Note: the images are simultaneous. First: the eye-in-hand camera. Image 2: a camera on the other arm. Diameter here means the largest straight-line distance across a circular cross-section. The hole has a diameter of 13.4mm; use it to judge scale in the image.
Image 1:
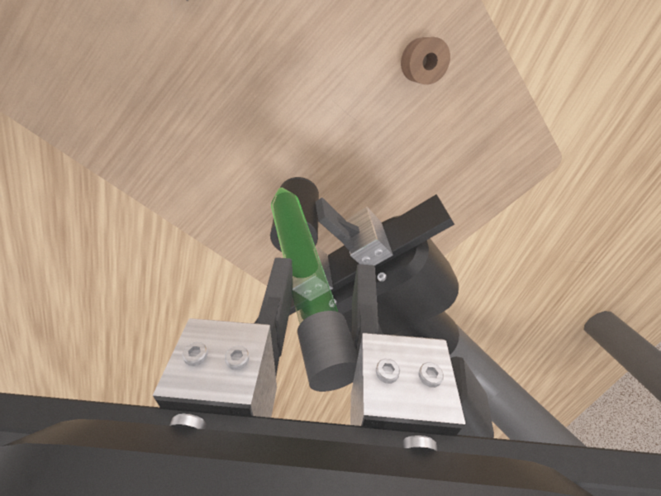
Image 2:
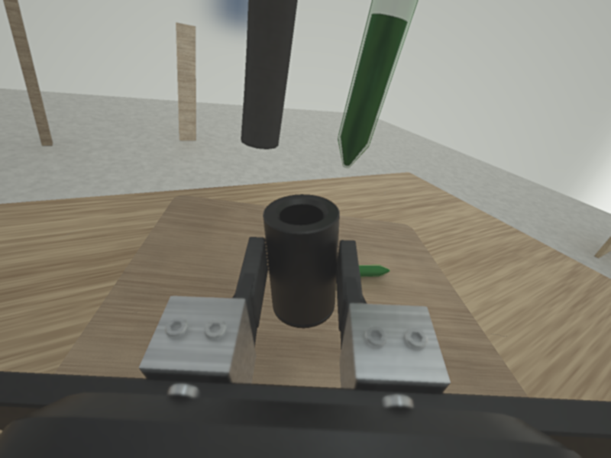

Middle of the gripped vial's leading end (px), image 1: (280, 190)
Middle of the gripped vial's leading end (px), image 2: (346, 166)
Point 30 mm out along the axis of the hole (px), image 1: (288, 284)
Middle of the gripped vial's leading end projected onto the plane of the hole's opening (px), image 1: (282, 185)
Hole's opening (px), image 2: (301, 210)
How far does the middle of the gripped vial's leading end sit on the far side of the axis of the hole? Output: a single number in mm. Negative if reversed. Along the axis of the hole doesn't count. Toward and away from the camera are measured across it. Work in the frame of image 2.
25
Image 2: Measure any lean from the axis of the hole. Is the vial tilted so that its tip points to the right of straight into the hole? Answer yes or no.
no
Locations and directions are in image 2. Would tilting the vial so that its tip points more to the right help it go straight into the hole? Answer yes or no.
yes
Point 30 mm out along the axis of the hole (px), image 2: (298, 105)
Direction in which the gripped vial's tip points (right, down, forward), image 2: [-0.15, 0.71, 0.69]
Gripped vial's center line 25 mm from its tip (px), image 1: (292, 228)
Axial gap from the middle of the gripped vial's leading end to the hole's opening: 4 mm
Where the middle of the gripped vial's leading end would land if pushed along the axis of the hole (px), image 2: (345, 177)
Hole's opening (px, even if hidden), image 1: (294, 238)
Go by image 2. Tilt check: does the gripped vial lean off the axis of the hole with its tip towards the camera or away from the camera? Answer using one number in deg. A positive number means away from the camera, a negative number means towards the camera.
11
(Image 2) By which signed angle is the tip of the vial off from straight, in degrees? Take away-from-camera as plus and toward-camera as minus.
+11°
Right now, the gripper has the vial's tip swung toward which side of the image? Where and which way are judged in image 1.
Left
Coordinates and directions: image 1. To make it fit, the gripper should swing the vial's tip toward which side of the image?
Right
